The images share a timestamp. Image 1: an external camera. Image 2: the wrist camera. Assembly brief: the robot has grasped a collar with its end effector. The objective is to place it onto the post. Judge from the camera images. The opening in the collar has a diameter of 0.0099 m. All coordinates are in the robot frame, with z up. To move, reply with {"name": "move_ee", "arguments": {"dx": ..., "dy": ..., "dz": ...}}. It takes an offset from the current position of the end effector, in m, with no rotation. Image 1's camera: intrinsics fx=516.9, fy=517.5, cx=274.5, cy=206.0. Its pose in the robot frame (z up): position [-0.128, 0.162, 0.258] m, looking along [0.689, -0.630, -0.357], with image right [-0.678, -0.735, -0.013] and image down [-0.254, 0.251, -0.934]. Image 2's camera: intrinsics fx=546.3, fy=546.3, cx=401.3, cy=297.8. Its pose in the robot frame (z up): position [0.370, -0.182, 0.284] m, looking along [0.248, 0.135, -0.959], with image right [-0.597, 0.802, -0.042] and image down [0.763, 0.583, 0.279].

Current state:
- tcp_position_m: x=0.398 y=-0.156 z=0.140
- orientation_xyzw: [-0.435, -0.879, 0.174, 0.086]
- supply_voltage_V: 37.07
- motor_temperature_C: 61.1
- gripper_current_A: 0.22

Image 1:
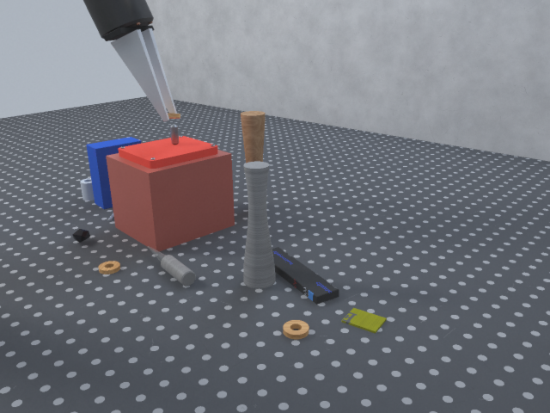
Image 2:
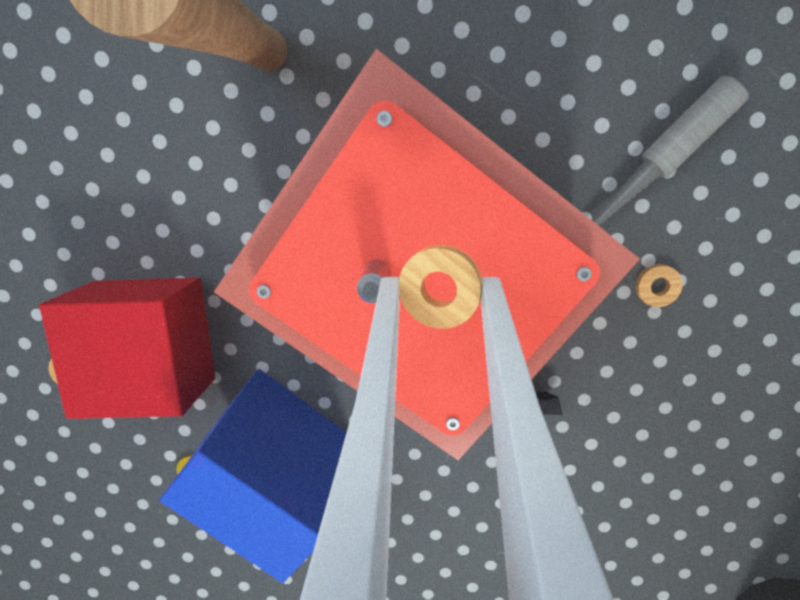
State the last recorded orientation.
[-0.435, -0.879, 0.174, 0.086]
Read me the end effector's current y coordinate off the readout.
-0.156
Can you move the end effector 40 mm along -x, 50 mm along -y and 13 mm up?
{"name": "move_ee", "arguments": {"dx": -0.040, "dy": -0.050, "dz": 0.013}}
